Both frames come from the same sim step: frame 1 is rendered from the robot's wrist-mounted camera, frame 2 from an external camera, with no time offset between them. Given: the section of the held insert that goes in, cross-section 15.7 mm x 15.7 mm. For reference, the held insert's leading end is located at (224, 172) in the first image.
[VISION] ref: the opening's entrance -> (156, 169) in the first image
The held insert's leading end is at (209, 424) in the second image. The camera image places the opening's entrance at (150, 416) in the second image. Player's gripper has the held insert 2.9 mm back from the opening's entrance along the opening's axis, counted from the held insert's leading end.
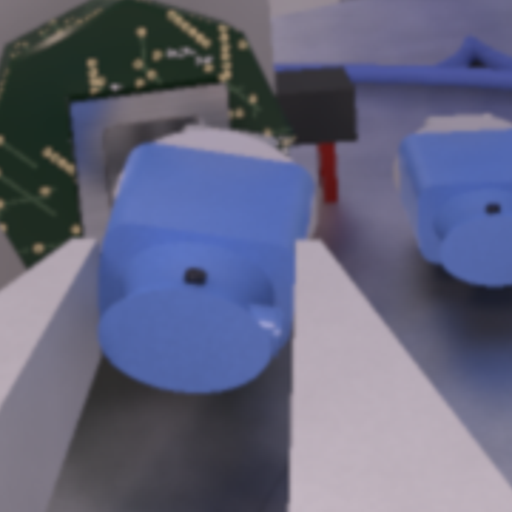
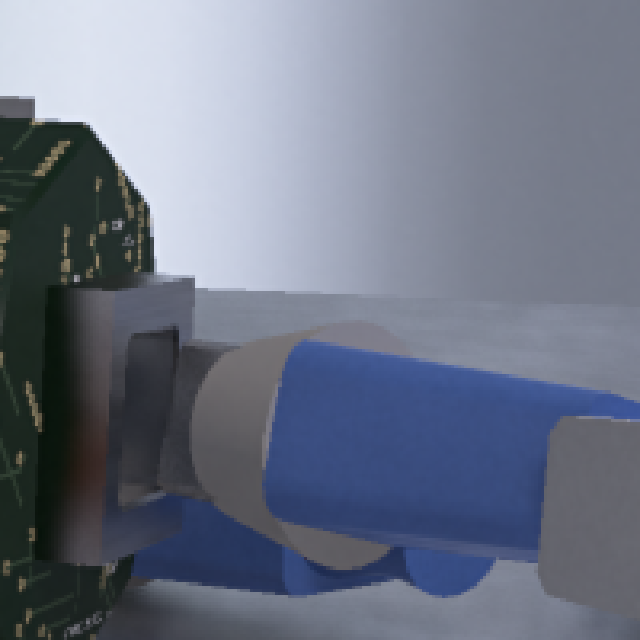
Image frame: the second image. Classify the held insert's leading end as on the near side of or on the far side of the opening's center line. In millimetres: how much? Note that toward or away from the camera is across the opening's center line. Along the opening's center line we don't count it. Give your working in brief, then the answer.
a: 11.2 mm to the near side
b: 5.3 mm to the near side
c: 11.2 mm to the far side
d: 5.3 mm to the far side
The second image: tip at (209, 424), opening at (150, 416)
The first image: tip at (224, 172), opening at (156, 169)
Let g be the gap along the axis, d the offset away from the second image's camera, and s the offset downward in the second image
s ≈ 0.3 mm
In the second image it looks 6.1 mm out along the axis: 0.95 g + 0.3 d = 6.1
In the first image it looks 8.8 mm across the axis (right is positive): 0.8 d - 0.59 s = 8.8
Solving: g = 2.9 mm, d = 11.2 mm
Answer: c
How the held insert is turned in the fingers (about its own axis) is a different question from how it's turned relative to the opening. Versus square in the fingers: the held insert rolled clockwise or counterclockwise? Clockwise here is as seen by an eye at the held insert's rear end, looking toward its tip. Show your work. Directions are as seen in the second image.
Across its tip, its midline runs from (196, 496) to (222, 352)
Square in the fingers, that would run from (202, 496) to (216, 351)
So it's rolled about 8° clockwise
Answer: clockwise
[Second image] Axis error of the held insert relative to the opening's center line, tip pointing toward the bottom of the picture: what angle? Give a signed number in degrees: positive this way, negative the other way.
-3
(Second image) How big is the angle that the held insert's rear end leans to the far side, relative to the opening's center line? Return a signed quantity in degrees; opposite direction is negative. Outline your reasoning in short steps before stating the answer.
If it were straight, the held insert would be seen about 74° from end-on
It's seen about 55° from end-on
Its rear end leans 74 - 55 = 19° to the near side, so its tip points to the far side
Answer: -19
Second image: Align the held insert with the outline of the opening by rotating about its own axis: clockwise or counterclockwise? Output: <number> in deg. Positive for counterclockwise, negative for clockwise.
12
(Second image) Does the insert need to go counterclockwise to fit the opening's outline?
Yes
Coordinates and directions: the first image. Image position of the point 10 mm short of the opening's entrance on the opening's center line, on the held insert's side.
(168, 185)
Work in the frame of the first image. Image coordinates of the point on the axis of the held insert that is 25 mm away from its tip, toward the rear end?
(212, 223)
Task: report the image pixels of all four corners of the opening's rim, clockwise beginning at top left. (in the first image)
(104, 129), (200, 115), (207, 207), (113, 222)
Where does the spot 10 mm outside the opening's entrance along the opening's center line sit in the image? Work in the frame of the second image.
(246, 425)
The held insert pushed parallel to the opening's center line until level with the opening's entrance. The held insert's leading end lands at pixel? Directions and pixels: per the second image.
(182, 421)
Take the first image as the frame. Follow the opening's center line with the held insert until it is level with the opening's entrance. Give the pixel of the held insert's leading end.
(220, 168)
